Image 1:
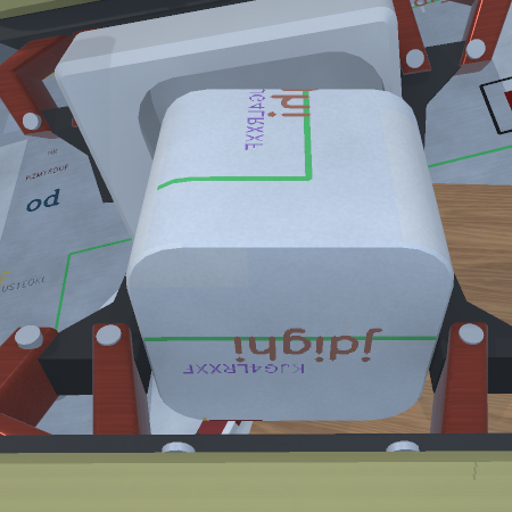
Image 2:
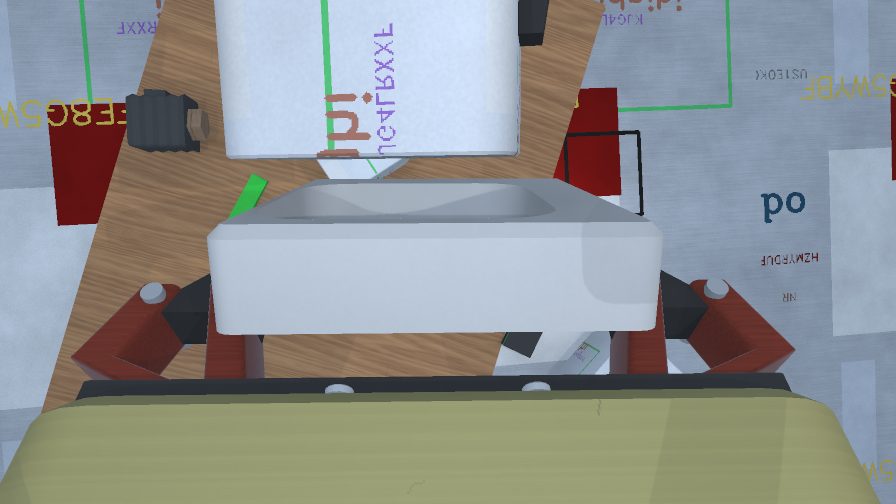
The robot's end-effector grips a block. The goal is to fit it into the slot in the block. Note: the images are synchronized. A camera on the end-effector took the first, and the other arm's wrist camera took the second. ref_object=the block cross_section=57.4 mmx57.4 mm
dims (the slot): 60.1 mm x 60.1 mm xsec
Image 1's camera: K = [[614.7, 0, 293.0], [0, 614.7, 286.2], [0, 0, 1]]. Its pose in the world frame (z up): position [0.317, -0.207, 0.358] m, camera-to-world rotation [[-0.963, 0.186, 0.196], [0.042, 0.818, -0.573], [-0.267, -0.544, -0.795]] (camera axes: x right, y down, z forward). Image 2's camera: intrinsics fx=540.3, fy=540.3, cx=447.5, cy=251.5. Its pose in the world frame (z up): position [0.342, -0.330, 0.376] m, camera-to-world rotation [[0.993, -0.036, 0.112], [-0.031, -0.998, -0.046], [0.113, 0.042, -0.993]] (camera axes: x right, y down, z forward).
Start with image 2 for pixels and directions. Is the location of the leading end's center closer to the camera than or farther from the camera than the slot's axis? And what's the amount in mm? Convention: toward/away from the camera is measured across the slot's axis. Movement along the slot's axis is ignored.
0.0 mm

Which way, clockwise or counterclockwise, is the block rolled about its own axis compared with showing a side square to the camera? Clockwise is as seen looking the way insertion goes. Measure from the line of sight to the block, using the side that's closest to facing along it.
Clockwise

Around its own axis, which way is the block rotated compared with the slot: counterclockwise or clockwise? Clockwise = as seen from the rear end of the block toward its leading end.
Clockwise

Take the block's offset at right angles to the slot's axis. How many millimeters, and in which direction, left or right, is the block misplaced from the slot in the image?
4.3 mm, left

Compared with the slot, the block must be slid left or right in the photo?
Right

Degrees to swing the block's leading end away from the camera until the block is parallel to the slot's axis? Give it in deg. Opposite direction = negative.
+3.9
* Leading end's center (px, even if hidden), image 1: [289, 192]
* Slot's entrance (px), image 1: [274, 174]
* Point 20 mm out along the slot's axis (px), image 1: [271, 223]
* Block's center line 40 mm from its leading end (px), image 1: [290, 318]
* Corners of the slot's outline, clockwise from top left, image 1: [122, 86], [381, 42], [398, 246], [196, 271]
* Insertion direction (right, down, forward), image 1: [0.02, -0.70, 0.71]
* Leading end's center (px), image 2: [391, 157]
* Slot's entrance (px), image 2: [411, 197]
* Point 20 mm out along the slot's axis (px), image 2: [409, 108]
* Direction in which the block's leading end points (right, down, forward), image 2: [0.01, 0.99, 0.16]
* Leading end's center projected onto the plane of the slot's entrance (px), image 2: [392, 197]
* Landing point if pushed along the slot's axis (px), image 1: [290, 171]

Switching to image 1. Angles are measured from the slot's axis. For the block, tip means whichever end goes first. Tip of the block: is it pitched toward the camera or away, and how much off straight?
Toward, 3.6°

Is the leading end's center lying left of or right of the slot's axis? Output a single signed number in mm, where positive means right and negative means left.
+4.1
